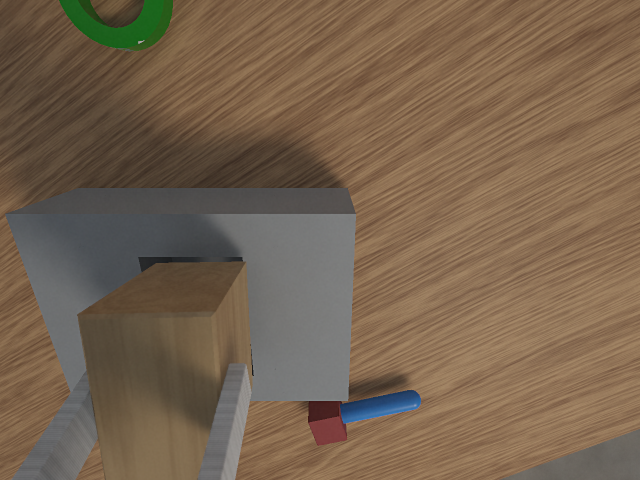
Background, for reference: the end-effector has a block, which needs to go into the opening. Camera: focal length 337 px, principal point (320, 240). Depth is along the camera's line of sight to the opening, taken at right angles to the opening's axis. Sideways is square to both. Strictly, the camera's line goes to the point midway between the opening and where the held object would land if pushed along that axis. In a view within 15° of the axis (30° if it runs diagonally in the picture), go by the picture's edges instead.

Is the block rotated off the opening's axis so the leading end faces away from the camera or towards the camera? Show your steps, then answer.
Leading end at (207, 325)
30 mm back along its center line: (176, 376)
If it were straight, that would be at (173, 392)
The difference has a component of 14.1 px towards the camera
At about 2.75 px/mm, that's 14.1 / 2.75 = 5.1 mm
Its tail end leans asin(5.1 / 30) = 10° that way, so its leading end points away from the camera
=> Away
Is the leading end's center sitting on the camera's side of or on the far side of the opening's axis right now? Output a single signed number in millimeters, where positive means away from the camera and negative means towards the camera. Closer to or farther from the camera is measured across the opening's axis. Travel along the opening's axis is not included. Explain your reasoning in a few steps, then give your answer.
Leading end at (207, 325), opening at (200, 321)
Gap along the axis ≈ 7.6 mm
Pushed straight in, it lands at (213, 313)
Its miss has a component of 12.7 px towards the camera
Scale that way ≈ 2.16 px/mm
Offset = 12.7 / 2.16 = 5.9 mm
=> -5.9
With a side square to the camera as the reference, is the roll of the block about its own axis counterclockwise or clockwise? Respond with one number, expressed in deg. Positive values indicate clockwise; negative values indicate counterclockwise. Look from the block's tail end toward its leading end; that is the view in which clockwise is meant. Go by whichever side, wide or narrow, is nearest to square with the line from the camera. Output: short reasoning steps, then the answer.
Across its leading end, its midline runs from (167, 326) to (247, 324)
Square to the camera, that would run from (171, 306) to (242, 344)
So it's rolled about 33° counterclockwise
=> -33
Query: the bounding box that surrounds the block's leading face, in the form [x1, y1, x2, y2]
[160, 263, 250, 383]
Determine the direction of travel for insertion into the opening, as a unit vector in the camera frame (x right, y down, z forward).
[0.00, -0.38, 0.93]
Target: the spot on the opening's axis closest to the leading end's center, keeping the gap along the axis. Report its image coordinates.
(193, 334)
